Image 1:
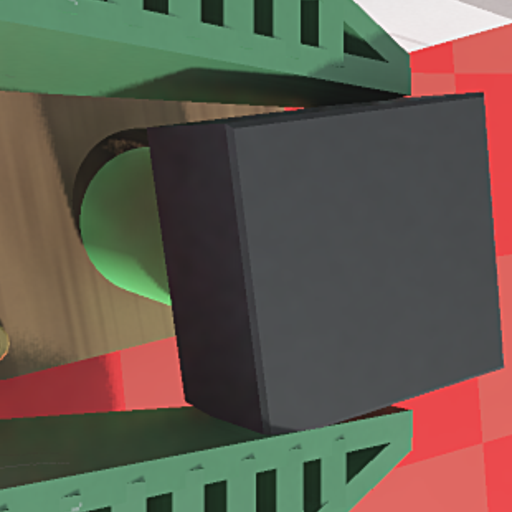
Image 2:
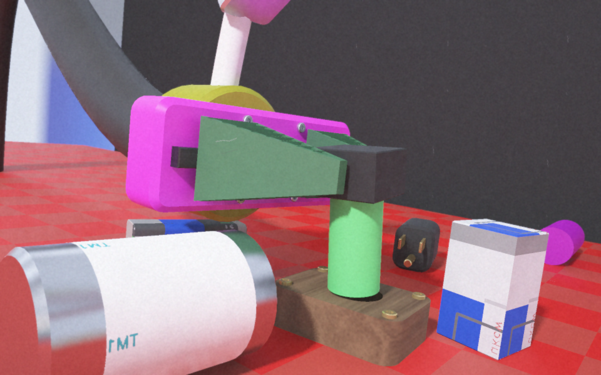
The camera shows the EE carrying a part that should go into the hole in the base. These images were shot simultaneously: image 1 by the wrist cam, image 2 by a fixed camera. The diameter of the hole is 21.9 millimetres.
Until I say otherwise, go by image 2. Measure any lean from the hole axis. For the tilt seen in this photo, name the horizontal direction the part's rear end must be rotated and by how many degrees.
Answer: Right, 5°
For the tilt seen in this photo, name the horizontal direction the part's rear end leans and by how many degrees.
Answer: Left, 5°
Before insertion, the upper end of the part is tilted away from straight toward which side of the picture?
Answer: Left
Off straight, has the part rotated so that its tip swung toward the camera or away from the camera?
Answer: Away from the camera
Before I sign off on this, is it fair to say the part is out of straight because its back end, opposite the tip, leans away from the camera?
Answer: No
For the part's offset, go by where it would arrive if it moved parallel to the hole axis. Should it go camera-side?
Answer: No.
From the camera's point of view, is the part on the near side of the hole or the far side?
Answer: The near side.
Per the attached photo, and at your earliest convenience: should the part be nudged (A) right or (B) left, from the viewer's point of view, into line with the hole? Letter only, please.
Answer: A
